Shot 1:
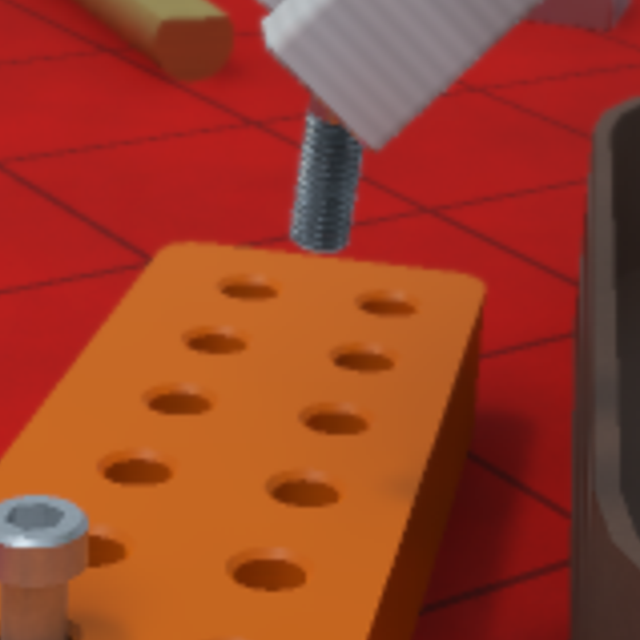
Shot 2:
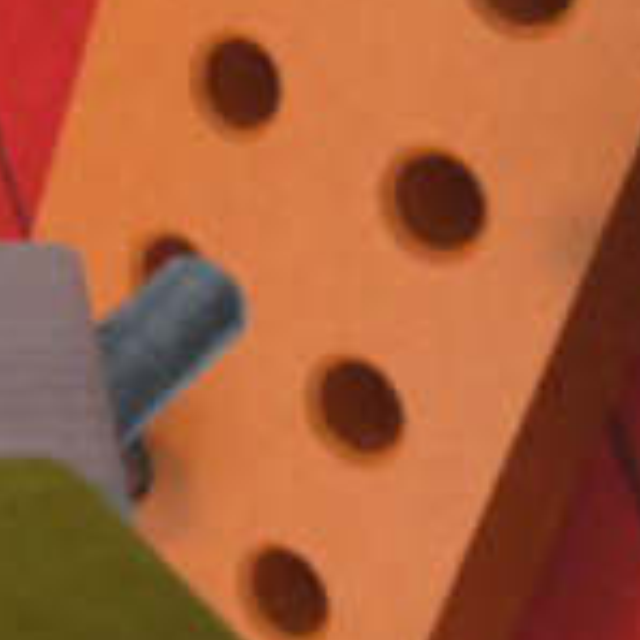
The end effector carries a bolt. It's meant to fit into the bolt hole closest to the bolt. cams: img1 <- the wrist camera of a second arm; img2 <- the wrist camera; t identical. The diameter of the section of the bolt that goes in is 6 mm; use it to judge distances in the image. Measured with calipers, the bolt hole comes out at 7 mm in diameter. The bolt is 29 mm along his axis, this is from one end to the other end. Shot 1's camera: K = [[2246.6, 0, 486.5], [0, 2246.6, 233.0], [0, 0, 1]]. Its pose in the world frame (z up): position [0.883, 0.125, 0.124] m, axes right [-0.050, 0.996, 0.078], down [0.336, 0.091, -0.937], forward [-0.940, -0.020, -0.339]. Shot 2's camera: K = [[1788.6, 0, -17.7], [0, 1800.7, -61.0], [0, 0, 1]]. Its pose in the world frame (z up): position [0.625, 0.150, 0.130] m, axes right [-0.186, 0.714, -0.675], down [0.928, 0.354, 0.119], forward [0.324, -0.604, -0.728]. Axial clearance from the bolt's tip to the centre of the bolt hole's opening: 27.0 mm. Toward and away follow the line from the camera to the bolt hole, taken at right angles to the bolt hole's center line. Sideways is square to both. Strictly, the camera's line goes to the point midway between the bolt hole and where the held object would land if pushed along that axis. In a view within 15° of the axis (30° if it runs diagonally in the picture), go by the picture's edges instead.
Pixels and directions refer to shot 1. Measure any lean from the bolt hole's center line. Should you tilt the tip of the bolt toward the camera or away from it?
toward

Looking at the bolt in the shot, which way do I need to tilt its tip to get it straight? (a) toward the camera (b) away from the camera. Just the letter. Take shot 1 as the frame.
a

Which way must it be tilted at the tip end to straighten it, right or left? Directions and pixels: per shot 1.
right

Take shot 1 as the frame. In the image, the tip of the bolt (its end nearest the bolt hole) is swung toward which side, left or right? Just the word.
left
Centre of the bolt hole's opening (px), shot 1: [306, 488]
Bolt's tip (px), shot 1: [318, 238]
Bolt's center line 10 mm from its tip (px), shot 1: [332, 152]
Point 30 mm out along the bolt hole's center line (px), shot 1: [322, 212]
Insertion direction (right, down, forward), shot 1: [-0.08, 0.94, 0.34]
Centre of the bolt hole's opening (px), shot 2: [433, 204]
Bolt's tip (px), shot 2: [205, 298]
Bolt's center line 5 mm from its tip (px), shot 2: [158, 340]
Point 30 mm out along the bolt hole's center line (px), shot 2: [175, 324]
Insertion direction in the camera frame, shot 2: [0.67, -0.12, 0.73]
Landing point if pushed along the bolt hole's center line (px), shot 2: [433, 194]
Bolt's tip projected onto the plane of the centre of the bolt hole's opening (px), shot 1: [305, 484]

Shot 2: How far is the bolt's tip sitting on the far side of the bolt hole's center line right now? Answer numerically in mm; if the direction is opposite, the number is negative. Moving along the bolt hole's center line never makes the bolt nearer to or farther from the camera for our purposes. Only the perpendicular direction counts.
-0.4
